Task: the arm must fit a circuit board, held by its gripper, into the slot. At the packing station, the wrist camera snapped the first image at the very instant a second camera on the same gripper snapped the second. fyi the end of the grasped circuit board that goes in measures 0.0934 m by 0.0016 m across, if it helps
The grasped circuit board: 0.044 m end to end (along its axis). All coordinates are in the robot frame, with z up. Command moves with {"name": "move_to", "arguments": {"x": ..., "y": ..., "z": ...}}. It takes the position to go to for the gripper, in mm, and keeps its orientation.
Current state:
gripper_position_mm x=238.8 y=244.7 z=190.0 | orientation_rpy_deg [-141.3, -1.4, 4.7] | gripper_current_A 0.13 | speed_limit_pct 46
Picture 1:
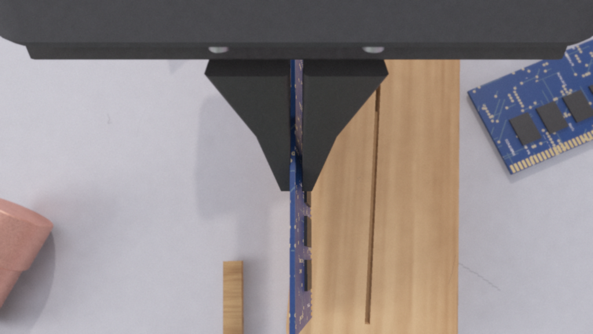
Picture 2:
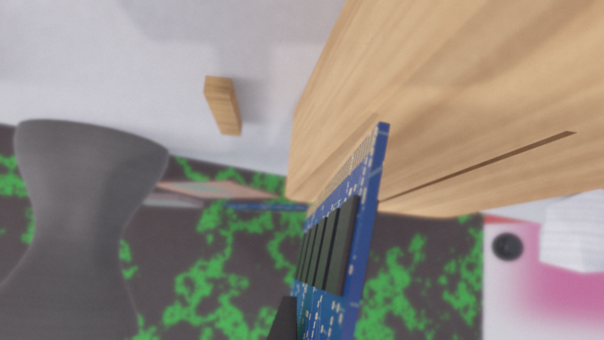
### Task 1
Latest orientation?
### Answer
[-141.3, -1.4, 4.7]
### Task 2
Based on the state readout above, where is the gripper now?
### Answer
x=238.8 y=244.7 z=190.0
